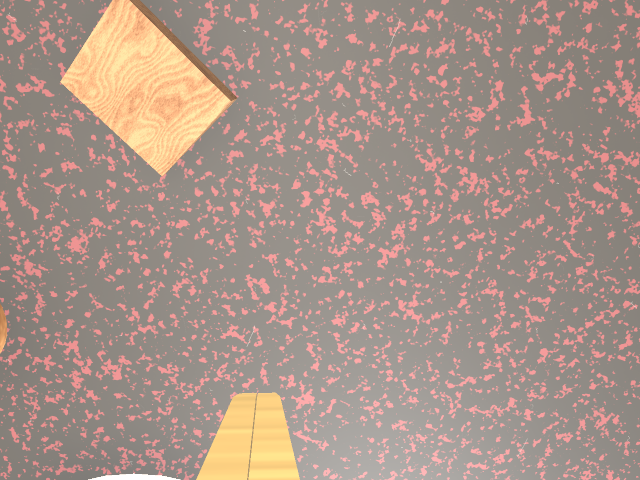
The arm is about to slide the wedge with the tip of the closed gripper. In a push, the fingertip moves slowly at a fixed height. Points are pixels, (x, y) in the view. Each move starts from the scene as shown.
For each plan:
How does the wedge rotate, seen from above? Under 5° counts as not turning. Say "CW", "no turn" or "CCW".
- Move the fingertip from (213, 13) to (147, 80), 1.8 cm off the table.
no turn
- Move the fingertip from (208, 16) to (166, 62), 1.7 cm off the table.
no turn
